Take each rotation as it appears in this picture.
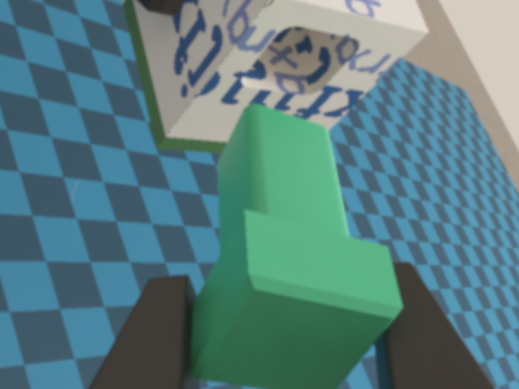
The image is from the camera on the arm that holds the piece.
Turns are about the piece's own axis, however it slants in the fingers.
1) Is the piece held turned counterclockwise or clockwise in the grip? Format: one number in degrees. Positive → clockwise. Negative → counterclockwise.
+26
